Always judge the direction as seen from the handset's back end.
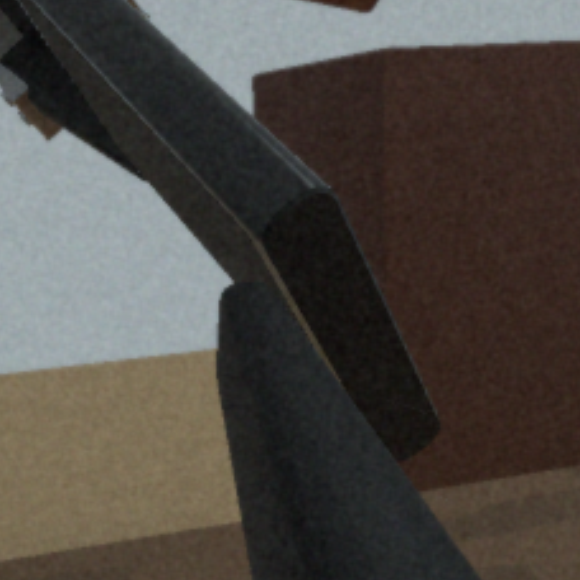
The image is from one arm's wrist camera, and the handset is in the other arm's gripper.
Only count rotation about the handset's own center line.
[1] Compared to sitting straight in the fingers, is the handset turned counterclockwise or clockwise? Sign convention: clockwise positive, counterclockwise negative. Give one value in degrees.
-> -4.8
